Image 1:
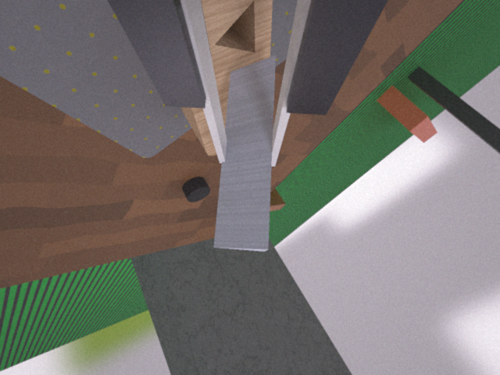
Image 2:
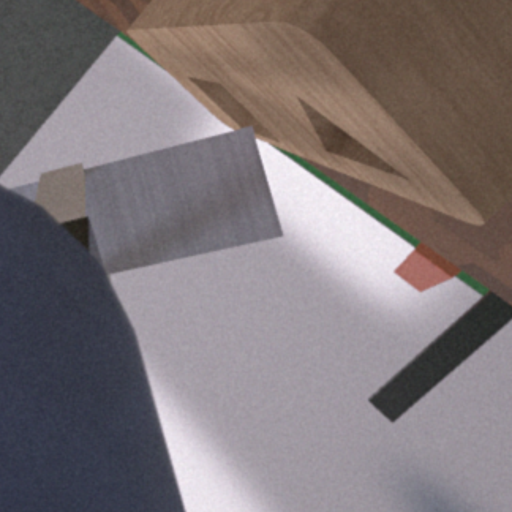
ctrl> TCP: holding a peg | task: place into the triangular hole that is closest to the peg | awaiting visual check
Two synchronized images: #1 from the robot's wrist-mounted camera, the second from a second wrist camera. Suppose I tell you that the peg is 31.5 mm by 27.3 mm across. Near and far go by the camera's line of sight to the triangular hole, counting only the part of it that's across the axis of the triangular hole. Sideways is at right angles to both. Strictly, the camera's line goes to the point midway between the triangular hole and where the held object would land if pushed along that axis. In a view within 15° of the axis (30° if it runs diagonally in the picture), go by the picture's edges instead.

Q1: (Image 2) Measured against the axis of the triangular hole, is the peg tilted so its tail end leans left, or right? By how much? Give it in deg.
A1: Left, 33°
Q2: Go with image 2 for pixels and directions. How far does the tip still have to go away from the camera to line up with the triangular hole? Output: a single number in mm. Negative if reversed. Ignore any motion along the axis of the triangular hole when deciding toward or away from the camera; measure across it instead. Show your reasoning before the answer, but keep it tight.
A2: Image 2: tip at (260,184), triangular hole at (341,141)
Image 1: tip at (258,73), triangular hole at (241,34)
Let g be the gap along the axis, d the offset away from image 2's camera, and s the offset to the right in image 2
s ≈ -7.5 mm
In image 2 it looks 21.9 mm out along the axis: 0.97 g + 0.24 d + 0.01 s = 21.9
In image 1 it looks 22.6 mm out along the axis: 0.66 g + 0.75 d + 0.02 s = 22.6
Solving: g = 19.4 mm, d = 13.3 mm
Answer: -13.3
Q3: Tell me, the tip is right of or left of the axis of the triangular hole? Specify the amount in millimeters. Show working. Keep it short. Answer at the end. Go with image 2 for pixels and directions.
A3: Tip at (260,184), triangular hole at (341,141)
Gap along the axis ≈ 19.3 mm
Pushed straight in, it lands at (309,133)
Its miss has a component of 29.3 px left
Scale that way ≈ 3.9 px/mm
Offset = 29.3 / 3.9 = 7.5 mm
Answer: Left, 7.5 mm
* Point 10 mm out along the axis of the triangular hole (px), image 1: (249,43)
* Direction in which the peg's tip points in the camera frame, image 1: [0.06, -0.96, 0.27]
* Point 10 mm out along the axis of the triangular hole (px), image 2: (313,171)
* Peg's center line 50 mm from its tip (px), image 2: (94,224)
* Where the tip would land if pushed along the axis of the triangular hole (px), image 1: (244,56)
